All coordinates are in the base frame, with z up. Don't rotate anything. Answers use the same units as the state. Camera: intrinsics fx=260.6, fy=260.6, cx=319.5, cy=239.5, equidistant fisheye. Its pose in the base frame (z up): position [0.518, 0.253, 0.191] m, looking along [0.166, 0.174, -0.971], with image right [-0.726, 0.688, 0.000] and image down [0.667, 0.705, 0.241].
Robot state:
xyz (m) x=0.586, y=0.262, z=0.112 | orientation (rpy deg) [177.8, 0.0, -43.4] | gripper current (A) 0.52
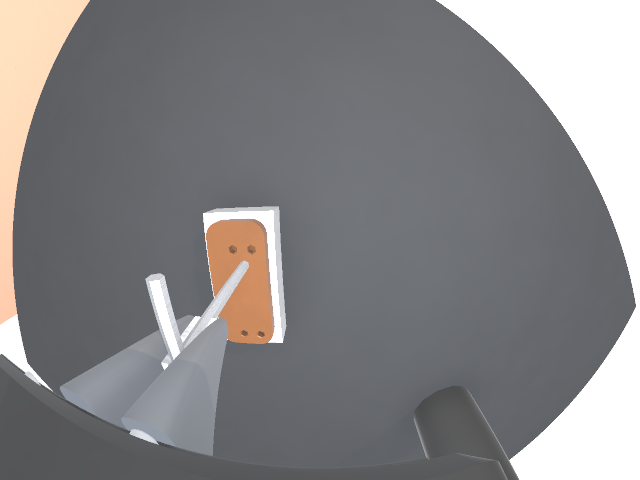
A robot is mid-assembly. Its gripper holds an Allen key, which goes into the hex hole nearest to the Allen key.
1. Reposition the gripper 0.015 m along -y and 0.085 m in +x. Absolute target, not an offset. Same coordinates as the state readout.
x=0.671, y=0.247, z=0.112
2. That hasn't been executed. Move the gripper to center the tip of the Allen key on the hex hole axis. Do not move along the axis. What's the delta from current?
x=-0.001, y=-0.003, z=0.000
